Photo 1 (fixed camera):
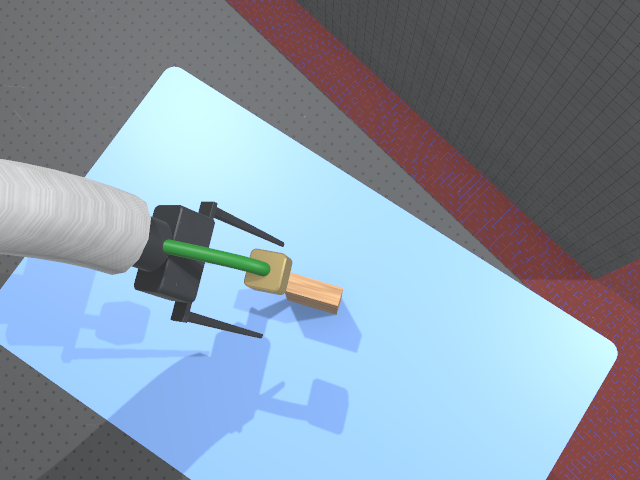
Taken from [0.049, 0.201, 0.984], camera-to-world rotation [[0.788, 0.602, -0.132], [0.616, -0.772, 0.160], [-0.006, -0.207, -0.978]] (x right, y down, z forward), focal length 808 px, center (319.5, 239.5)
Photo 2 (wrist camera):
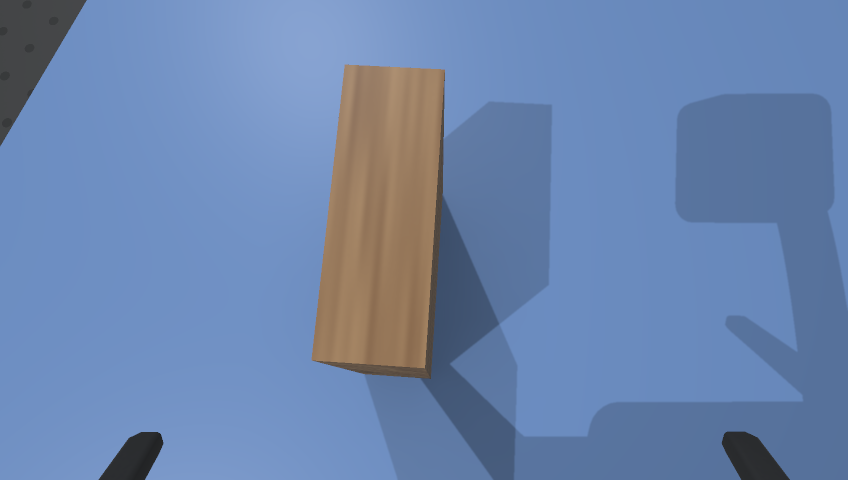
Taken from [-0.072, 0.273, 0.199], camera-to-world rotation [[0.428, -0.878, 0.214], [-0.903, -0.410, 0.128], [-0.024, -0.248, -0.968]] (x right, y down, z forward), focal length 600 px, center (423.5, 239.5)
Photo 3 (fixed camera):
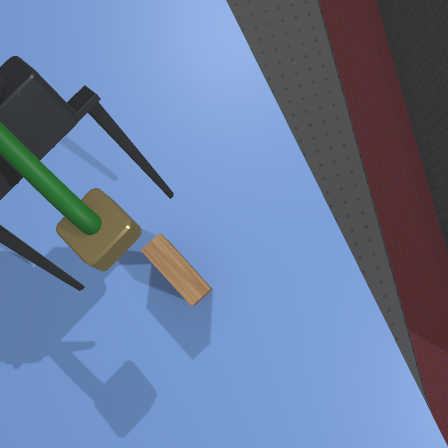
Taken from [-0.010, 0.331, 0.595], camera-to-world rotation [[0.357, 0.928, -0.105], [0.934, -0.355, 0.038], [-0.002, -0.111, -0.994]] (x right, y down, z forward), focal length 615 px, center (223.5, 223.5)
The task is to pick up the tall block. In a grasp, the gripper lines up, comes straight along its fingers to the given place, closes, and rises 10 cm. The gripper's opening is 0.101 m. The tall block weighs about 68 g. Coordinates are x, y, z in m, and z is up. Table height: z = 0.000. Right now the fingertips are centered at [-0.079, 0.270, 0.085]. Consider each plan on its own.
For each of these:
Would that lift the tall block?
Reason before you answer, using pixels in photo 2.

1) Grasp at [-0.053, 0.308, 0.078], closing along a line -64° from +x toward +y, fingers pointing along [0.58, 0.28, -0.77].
Open fingertips: [89, 237] and [569, 233]
Their height above the table: 0.078 m
Way in: clear.
The fingers overlap it by 0.008 m from their tips.
Width at the pads: 0.022 m
Once gripped, the pads press on it about 5° from head-on.
Weight: about 68 g
Center of mass: [396, 252]
The pads can hold that.
Answer: Yes

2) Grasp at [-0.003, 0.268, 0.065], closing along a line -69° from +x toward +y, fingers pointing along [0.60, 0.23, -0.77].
Open fingertips: [370, 125] and [794, 151]
Their height above the table: 0.065 m
Way in: a finger hits the tall block at [348, 164].
Answer: No
